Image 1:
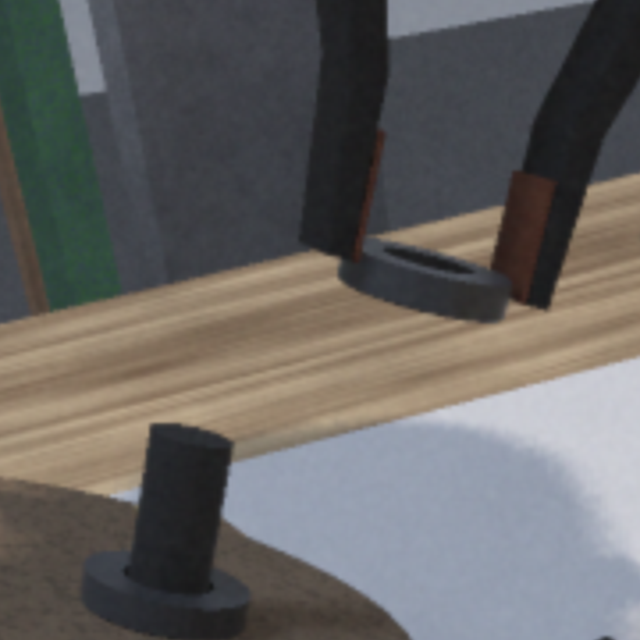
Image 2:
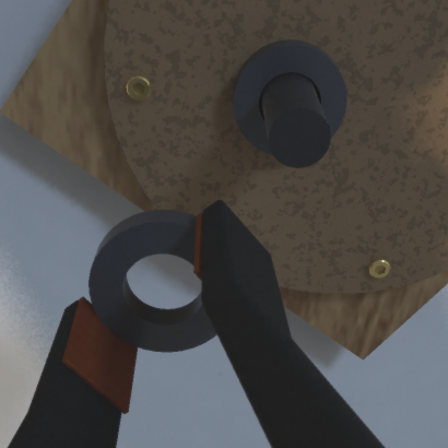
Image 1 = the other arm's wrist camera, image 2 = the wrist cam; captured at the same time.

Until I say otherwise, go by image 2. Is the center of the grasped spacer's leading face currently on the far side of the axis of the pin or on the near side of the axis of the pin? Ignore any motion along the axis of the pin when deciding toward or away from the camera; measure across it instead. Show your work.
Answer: Image 2: leading end at (166, 275), pin at (299, 138)
Image 1: leading end at (421, 298), pin at (192, 435)
Let g be the gap along the axis, d the offset away from image 2's camera, and s the offset to the right in image 2
s ≈ -26.3 mm
In image 2 it looks 16.4 mm out along the axis: 0.36 g + 0.9 d + 0.23 s = 16.4
In image 1 it looks 27.0 mm out along the axis: 0.98 g + 0.2 d + 0.08 s = 27.0
Solving: g = 26.8 mm, d = 14.2 mm
Answer: Far side
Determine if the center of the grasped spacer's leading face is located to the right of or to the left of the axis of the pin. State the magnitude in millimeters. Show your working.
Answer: Leading end at (166, 275), pin at (299, 138)
Gap along the axis ≈ 26.7 mm
Pushed straight on, it lands at (174, 210)
Its miss has a component of 128.7 px left
Scale that way ≈ 4.89 px/mm
Offset = 128.7 / 4.89 = 26.3 mm
Answer: 26.3 mm left
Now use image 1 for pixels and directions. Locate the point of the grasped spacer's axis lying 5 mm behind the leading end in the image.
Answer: (428, 263)
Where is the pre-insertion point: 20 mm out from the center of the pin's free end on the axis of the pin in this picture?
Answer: (214, 299)
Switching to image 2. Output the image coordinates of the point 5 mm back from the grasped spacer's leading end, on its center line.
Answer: (164, 289)
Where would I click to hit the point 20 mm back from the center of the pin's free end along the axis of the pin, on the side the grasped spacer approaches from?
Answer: (310, 178)
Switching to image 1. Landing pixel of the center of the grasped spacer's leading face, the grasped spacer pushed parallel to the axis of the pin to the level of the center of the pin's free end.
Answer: (383, 472)
